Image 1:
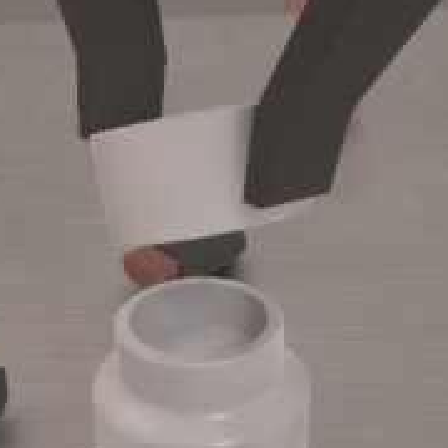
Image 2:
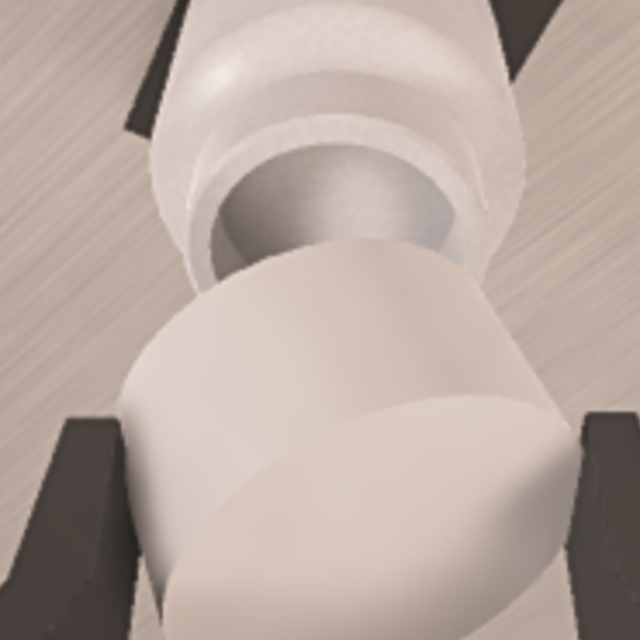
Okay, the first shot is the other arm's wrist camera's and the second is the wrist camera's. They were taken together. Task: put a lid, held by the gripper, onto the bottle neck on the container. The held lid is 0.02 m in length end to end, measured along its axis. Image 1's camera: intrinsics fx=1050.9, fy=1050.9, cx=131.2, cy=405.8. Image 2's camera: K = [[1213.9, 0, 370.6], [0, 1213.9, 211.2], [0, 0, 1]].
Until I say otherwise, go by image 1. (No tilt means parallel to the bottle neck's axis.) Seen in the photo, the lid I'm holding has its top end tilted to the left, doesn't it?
Yes
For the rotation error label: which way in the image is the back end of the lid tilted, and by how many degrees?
Left, 9°
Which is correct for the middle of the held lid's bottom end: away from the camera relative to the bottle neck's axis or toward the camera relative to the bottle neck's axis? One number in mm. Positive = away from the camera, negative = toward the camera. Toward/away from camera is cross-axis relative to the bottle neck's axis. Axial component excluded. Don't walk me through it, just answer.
0
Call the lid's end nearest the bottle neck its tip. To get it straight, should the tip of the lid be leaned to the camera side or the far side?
Lean it 19° to the far side.
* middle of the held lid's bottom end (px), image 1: [211, 221]
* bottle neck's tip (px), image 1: [198, 317]
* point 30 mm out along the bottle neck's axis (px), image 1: [194, 180]
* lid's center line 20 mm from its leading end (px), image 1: [192, 116]
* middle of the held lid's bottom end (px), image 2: [311, 393]
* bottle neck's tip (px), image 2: [336, 253]
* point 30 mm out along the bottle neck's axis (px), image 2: [333, 439]
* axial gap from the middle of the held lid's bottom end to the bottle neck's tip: 22 mm
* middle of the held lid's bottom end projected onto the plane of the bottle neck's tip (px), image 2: [316, 266]
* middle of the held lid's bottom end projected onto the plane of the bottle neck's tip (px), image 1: [212, 318]
